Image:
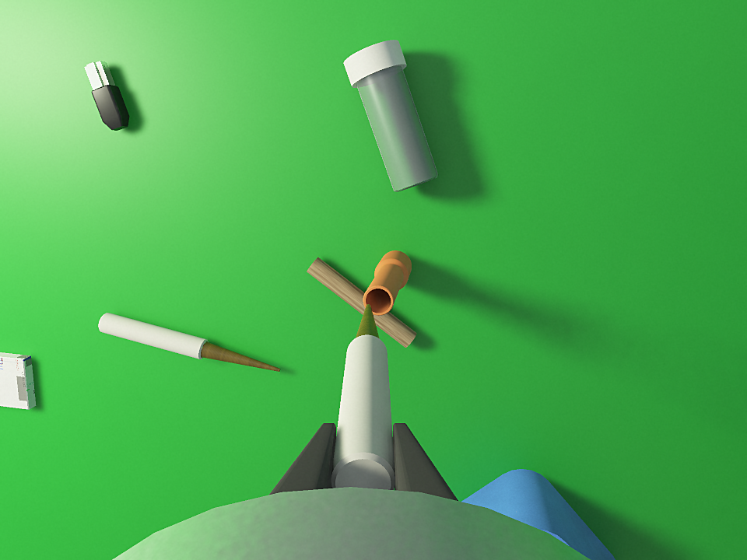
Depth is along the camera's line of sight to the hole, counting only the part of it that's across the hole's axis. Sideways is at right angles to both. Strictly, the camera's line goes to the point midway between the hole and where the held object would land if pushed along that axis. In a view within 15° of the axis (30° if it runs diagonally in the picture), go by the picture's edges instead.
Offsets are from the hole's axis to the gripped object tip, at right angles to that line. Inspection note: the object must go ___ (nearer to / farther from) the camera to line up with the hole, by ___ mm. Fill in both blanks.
Farther from, 2 mm
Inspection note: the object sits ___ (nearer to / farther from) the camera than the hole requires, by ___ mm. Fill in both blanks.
Nearer to, 2 mm
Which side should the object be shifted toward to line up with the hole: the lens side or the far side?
the far side
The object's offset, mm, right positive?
-3 mm
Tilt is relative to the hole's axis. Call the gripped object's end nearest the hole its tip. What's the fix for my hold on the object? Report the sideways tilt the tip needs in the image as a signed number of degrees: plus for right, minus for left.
8°
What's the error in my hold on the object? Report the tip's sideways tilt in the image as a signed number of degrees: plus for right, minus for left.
-8°
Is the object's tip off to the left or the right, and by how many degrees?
The left, 8°
